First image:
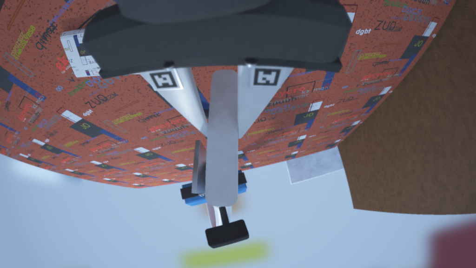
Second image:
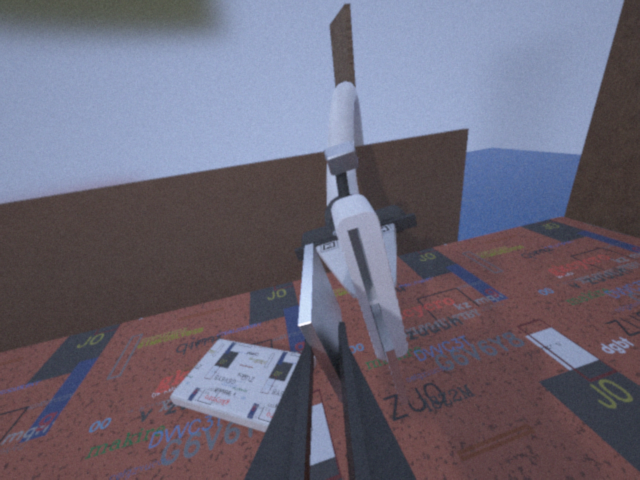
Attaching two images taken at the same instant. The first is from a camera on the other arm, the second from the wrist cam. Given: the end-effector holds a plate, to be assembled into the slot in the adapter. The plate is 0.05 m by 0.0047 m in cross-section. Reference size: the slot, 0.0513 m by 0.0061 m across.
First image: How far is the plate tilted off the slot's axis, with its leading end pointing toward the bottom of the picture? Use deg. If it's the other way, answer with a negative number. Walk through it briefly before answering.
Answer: Leading end at [195, 166]
50 mm back along its center line: [203, 172]
If it were straight, that would be at [205, 172]
The difference has a component of 0.3 px toward the top of the picture
At about 0.83 px/mm, that's 0.3 / 0.83 = 0.4 mm
Its rear end leans asin(0.4 / 50) = 0° that way
So: 0
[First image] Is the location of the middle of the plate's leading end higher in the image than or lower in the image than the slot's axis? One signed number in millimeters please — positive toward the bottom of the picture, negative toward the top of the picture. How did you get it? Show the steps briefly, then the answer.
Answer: Leading end at [195, 166], slot at [221, 166]
Gap along the axis ≈ 0.4 mm
Pushed straight in, it lands at [195, 166]
Its miss has a component of 0.2 px toward the top of the picture
Scale that way ≈ 1.09 px/mm
Offset = 0.2 / 1.09 = 0.2 mm
So: -0.2
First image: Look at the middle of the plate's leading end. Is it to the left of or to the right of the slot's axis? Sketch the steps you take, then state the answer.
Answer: Leading end at [195, 166], slot at [221, 166]
Gap along the axis ≈ 0.4 mm
Pushed straight in, it lands at [195, 166]
Its miss has a component of 26.1 px left
Scale that way ≈ 1.09 px/mm
Offset = 26.1 / 1.09 = 23.9 mm
So: Left
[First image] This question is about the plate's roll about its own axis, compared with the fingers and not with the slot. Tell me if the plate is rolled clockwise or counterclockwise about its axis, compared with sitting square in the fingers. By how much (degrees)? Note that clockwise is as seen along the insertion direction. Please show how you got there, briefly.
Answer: Across its leading end, its midline runs from [193, 193] to [198, 139]
Square in the fingers, that would run from [202, 192] to [190, 140]
So it's rolled about 18° counterclockwise
So: Counterclockwise, 18 degrees
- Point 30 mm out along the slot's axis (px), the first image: [224, 170]
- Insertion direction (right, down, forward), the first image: [0.00, -0.33, -0.94]
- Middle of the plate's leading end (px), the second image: [324, 279]
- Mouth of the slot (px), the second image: [363, 267]
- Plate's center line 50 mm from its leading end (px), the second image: [326, 352]
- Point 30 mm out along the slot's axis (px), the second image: [375, 302]
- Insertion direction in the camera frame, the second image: [-0.06, -0.46, 0.89]
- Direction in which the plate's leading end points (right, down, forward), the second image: [-0.02, -0.48, 0.88]
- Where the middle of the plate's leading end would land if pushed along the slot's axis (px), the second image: [324, 279]
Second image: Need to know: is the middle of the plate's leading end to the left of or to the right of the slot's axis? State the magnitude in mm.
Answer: Left, 23.9 mm
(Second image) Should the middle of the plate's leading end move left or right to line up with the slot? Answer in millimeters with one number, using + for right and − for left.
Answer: +23.9
